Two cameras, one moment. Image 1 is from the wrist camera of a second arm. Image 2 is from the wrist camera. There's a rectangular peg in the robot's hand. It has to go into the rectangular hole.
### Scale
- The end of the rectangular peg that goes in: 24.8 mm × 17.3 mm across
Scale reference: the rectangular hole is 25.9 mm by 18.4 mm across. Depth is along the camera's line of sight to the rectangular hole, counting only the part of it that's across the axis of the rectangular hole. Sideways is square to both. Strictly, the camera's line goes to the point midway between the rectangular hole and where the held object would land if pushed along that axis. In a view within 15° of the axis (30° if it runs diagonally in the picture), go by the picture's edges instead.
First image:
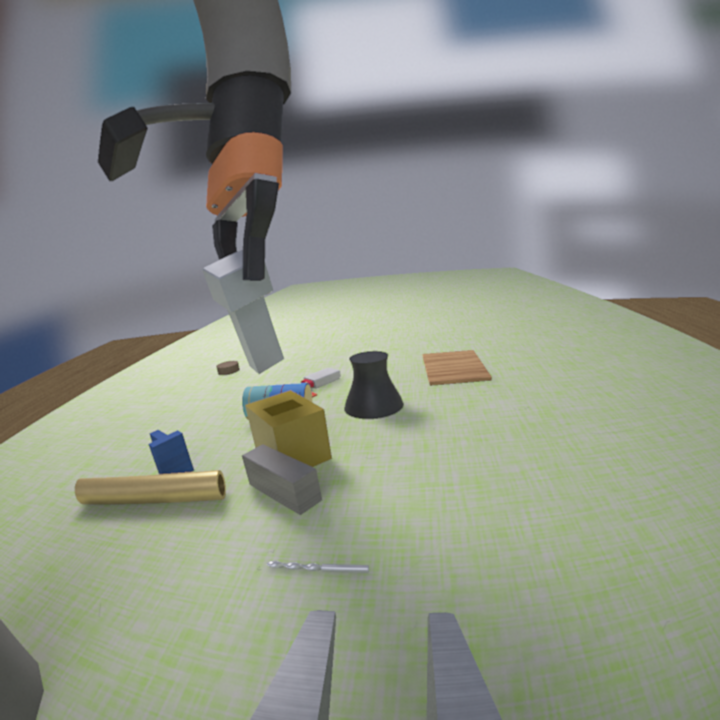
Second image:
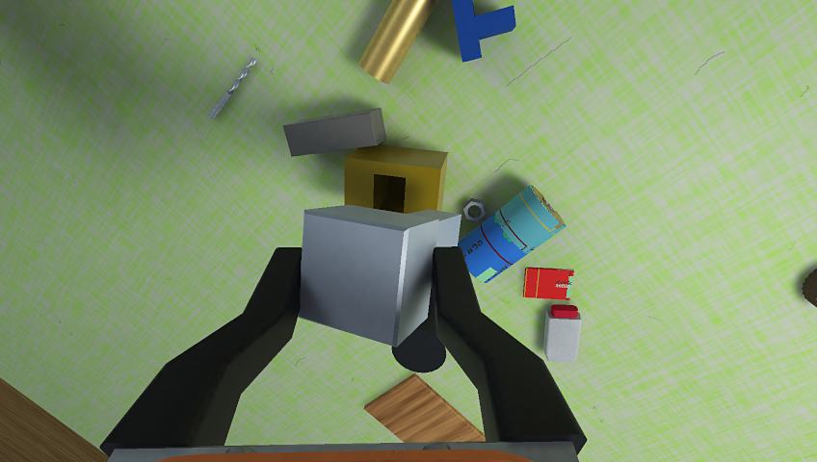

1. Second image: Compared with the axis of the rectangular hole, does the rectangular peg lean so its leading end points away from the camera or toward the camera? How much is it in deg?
9 degrees away

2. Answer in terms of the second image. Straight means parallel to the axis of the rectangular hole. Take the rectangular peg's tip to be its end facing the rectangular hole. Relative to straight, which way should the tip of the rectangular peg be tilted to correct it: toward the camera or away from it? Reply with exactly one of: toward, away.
toward

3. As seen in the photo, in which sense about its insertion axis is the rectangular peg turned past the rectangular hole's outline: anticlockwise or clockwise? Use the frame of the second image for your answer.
anticlockwise

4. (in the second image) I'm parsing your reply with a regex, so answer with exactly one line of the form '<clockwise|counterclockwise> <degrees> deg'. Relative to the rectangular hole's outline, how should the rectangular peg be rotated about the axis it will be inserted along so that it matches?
clockwise 2 deg

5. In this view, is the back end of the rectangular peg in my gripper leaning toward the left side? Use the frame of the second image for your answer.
Yes

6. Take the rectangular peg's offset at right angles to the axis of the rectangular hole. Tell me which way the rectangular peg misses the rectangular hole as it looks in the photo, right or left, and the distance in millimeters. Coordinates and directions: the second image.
Right, 34.8 millimeters

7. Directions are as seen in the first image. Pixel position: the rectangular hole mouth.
(282, 407)

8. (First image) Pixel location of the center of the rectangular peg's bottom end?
(266, 362)

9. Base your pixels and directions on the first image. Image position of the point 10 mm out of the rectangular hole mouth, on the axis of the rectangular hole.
(280, 395)

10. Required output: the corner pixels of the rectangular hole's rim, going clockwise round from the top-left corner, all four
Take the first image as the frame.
(262, 409), (292, 399), (303, 405), (271, 416)

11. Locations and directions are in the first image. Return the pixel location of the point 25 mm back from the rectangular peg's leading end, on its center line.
(257, 337)

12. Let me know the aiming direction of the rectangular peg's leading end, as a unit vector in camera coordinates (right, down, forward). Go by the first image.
[0.16, 0.79, 0.60]

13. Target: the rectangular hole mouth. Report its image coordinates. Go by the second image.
(388, 197)

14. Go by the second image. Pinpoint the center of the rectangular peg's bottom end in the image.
(442, 235)

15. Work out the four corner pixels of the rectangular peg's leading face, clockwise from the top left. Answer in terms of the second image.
(428, 209), (461, 214), (455, 262), (423, 256)

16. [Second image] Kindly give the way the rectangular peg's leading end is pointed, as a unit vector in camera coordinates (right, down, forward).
[0.38, -0.12, 0.92]

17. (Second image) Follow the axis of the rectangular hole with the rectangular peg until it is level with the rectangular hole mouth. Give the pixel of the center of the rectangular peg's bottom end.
(447, 216)

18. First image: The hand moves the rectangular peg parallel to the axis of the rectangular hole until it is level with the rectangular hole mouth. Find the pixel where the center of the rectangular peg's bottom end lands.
(272, 393)

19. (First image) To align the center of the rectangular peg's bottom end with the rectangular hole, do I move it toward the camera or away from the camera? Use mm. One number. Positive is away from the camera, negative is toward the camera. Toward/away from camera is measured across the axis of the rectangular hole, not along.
-34.7

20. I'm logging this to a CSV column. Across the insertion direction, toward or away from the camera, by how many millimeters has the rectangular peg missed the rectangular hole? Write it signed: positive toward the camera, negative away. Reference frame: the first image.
-34.7
